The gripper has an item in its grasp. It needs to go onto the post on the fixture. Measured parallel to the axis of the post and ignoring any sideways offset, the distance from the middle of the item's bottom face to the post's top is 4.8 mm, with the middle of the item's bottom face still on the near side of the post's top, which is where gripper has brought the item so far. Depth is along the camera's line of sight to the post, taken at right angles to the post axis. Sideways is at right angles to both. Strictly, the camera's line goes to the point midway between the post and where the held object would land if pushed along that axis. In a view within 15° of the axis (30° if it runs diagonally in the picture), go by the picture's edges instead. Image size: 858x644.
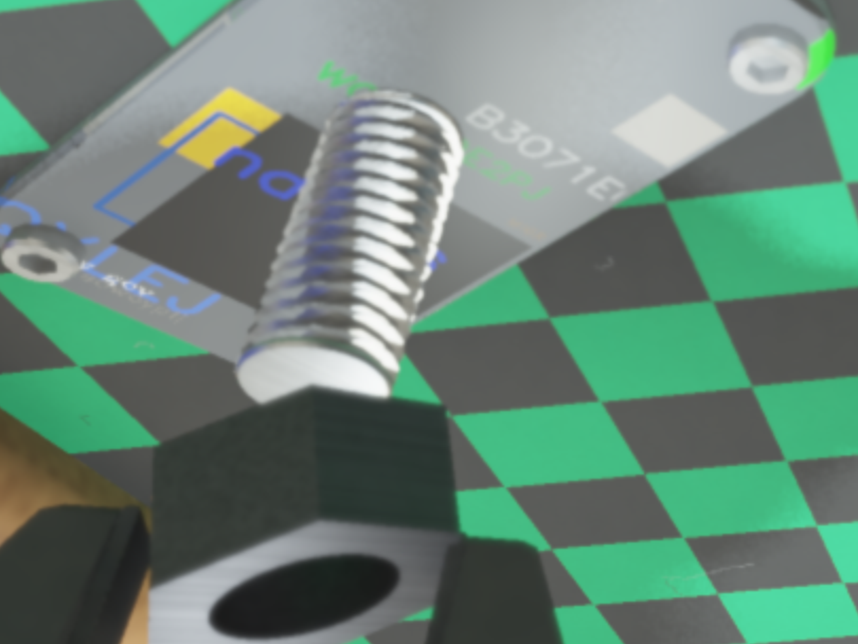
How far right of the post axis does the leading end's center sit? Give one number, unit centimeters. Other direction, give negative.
0.07
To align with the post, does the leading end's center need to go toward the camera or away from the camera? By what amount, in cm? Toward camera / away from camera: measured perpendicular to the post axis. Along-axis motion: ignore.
Toward, 0.01 cm
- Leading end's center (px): (300, 460)
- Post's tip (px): (313, 385)
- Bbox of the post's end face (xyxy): [234, 345, 390, 422]
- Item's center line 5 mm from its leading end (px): (303, 538)
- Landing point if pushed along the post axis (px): (323, 388)
